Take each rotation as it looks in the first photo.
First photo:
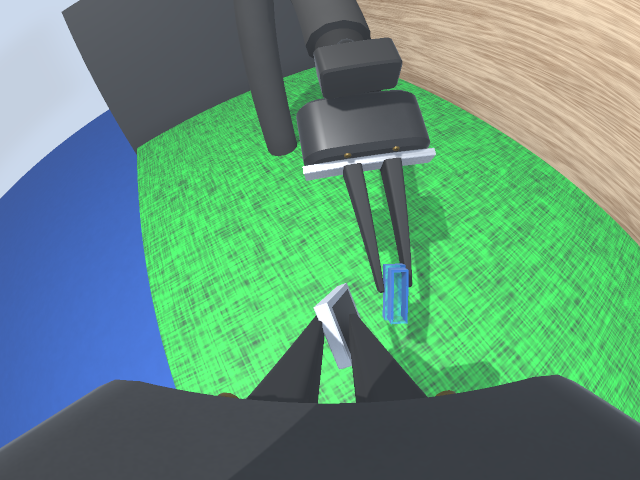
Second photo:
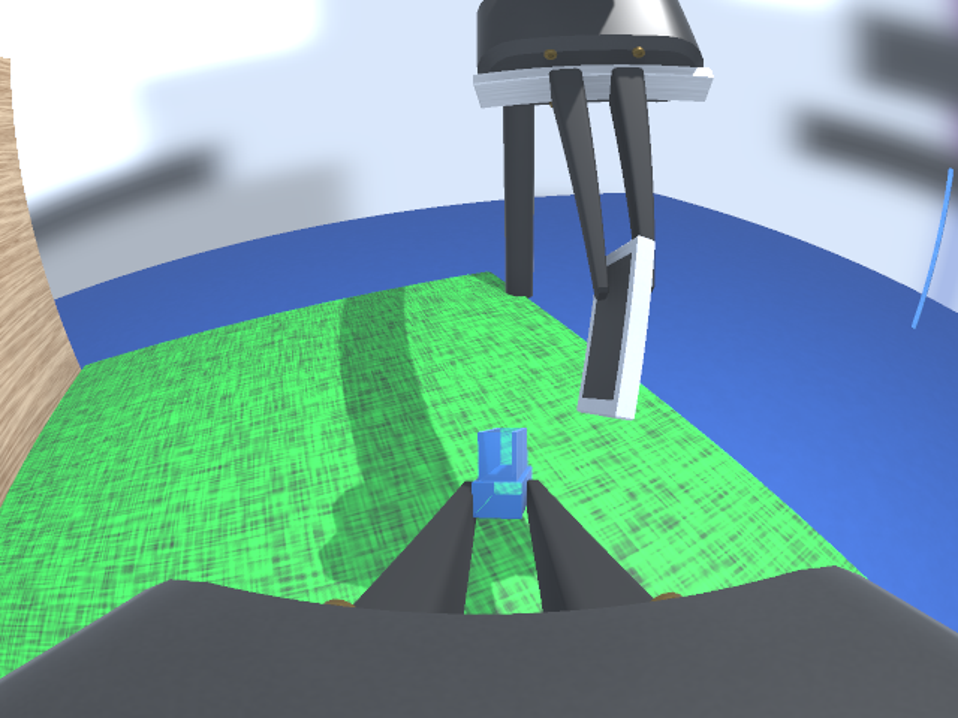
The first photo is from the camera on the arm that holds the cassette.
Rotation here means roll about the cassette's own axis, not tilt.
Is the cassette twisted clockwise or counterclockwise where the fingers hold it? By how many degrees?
counterclockwise, 21°

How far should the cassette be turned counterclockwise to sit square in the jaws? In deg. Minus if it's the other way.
-21
